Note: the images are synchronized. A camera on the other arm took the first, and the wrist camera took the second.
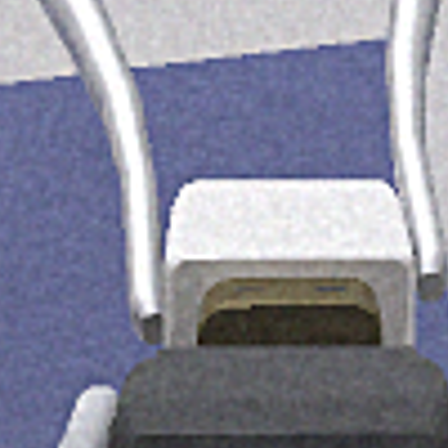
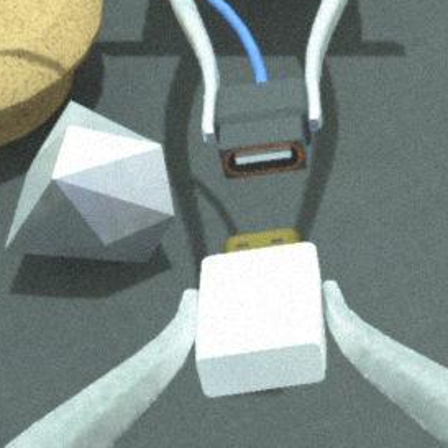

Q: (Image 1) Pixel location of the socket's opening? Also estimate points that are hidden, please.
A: (285, 411)
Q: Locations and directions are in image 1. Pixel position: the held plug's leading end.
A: (290, 337)
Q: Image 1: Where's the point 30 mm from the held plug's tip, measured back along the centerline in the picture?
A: (287, 238)
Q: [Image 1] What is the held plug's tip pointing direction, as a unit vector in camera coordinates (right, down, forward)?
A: [0.11, 0.08, -0.99]
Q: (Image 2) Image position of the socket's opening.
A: (263, 159)
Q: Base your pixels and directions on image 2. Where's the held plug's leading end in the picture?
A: (261, 243)
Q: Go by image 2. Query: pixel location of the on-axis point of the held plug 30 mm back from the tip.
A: (261, 355)
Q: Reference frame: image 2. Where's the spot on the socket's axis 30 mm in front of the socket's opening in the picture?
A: (263, 257)
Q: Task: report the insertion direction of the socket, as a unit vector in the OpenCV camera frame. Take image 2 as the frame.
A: [-0.07, -0.55, 0.83]
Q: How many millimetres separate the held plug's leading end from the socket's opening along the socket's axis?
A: 26.0 mm
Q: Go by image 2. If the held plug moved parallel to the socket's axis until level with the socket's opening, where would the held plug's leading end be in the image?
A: (262, 160)
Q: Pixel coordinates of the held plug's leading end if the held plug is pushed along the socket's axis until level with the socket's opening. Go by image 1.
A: (290, 412)
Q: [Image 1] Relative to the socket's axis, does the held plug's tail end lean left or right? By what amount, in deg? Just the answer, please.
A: left, 1°
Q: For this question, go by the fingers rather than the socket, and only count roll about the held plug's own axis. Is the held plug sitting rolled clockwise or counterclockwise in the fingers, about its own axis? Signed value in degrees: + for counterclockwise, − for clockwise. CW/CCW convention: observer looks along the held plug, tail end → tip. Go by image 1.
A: 8
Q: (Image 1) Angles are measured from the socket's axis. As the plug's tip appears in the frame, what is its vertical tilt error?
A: Tip tilted down
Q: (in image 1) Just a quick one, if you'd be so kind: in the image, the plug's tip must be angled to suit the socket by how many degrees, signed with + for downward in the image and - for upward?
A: -6°
